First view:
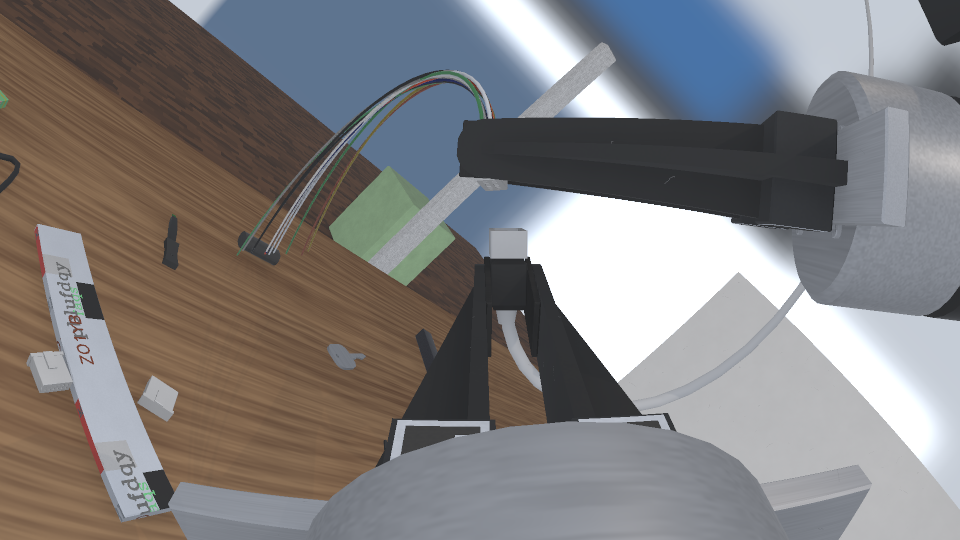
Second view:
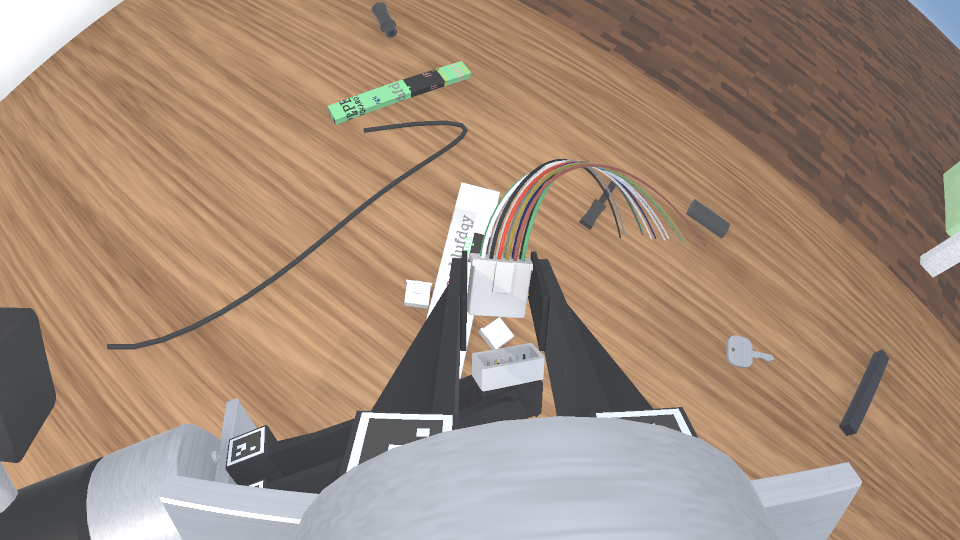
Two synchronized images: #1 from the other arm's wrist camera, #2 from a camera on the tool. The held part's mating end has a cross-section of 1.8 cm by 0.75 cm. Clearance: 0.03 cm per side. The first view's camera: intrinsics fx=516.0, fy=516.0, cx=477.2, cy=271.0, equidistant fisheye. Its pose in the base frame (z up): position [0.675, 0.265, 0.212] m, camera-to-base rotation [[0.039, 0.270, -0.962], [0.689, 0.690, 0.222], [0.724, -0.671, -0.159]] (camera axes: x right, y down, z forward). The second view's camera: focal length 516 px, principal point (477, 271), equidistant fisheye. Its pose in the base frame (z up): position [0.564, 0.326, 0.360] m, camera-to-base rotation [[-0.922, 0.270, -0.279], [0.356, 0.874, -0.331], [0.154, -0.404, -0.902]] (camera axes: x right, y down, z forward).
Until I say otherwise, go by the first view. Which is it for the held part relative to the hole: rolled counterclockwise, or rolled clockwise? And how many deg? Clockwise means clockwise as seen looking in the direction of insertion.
clockwise, 10°
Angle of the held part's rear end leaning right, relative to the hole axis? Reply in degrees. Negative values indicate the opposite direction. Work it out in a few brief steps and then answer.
Leading end at (492, 185)
10 mm back along its center line: (490, 154)
If it were straight, that would be at (492, 153)
The difference has a component of 1.6 px left
At about 3.25 px/mm, that's 1.6 / 3.25 = 0.5 mm
Its rear end leans asin(0.5 / 10) = 3° that way, so its leading end points right
Final answer: -3
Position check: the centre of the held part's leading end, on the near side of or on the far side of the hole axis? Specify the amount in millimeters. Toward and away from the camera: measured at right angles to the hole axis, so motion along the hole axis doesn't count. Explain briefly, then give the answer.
The first view: leading end at (492, 185), hole at (507, 229)
The second view: leading end at (494, 312), hole at (508, 355)
Let g be the gap along the axis, d the offset away from the first view's camera, and s the offset to the right in the first view
s ≈ -4.6 mm
In the first view it looks 13.5 mm out along the axis: 1.0 g + 0.04 d = 13.5
In the second view it looks -4.5 mm across the axis (right is positive): 0.94 d + 0.34 s = -4.5
Solving: g = 13.6 mm, d = -3.1 mm
Final answer: near side, 3.1 mm
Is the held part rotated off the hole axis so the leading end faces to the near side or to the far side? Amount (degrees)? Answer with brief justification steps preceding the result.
If it were straight, the held part would be seen about 92° from end-on
It's seen about 101° from end-on
Its rear end leans 101 - 92 = 9° to the far side, so its leading end points to the near side
Final answer: near side, 9°
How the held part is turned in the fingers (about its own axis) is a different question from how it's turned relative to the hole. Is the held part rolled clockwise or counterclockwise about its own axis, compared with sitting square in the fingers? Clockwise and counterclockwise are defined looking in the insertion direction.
counterclockwise
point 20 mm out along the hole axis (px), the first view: (507, 165)
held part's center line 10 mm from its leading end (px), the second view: (498, 282)
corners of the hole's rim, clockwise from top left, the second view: (476, 354), (529, 345), (539, 356), (485, 366)
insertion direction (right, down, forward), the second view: [0.01, 0.94, 0.34]
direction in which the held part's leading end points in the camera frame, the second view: [-0.12, 0.96, 0.25]
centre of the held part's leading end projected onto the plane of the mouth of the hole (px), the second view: (494, 350)
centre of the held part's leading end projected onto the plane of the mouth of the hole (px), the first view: (492, 229)
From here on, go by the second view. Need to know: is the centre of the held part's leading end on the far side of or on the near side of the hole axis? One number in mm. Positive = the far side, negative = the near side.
3.3
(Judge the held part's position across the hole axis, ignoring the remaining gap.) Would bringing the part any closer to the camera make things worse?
No
